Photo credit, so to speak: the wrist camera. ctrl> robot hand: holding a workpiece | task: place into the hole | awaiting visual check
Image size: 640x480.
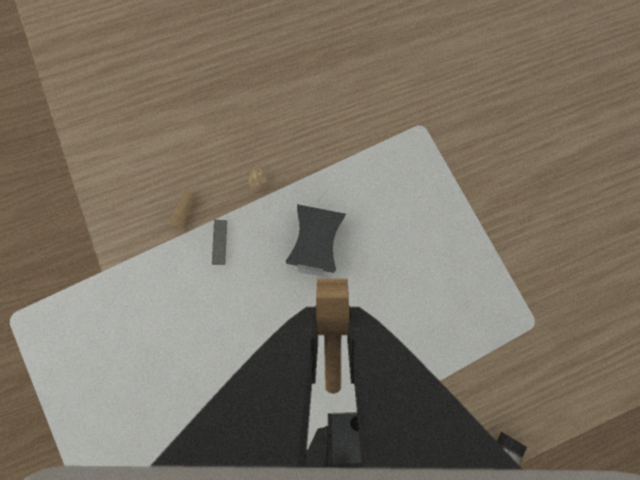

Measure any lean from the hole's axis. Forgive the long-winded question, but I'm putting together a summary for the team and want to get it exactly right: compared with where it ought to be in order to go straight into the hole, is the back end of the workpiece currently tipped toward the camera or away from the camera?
Away
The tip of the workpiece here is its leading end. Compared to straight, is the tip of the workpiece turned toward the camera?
Yes
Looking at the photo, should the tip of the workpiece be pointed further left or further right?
It should be pointed further right.
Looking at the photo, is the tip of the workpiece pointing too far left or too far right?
It's pointing too far left.
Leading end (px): (333, 387)
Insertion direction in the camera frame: [0.08, 0.85, 0.53]
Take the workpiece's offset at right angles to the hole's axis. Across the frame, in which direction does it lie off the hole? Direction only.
left
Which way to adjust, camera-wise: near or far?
Far.
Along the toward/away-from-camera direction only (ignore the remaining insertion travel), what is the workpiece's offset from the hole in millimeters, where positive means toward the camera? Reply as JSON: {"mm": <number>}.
{"mm": 1}
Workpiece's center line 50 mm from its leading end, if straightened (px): (324, 298)
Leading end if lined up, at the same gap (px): (356, 383)
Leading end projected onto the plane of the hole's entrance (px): (337, 426)
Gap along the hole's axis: 29 mm
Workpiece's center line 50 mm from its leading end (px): (332, 294)
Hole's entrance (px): (358, 423)
